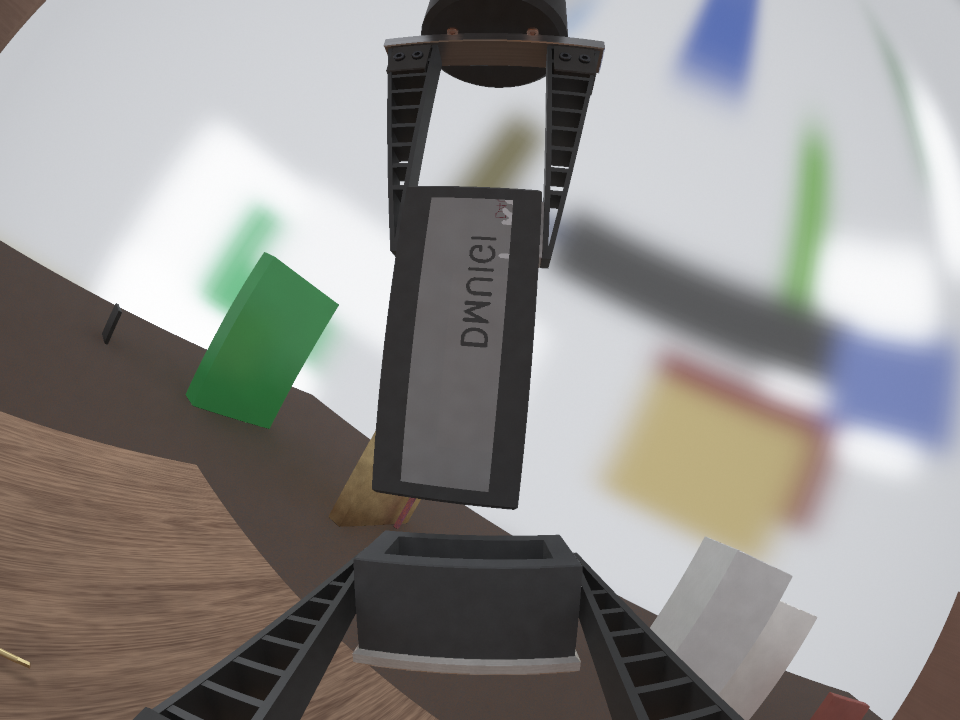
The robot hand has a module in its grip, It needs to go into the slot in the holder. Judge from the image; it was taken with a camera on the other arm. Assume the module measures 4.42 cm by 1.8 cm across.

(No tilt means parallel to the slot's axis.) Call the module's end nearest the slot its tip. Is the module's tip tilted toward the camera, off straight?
No.

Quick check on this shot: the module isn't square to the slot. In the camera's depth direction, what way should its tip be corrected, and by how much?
Toward the camera, 6°

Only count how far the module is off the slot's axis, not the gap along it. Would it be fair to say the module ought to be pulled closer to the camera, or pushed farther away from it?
pulled

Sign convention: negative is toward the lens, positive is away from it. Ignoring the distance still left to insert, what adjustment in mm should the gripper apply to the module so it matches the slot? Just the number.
-13.0

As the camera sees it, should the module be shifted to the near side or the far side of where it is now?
the near side

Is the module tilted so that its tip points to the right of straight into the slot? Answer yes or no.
no

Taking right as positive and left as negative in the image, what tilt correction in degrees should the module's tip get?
4°

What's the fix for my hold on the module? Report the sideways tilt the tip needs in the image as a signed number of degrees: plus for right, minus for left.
4°

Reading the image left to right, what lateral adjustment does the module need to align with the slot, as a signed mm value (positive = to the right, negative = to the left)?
+6.8 mm

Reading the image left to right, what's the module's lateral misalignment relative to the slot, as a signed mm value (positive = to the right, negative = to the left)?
-6.8 mm
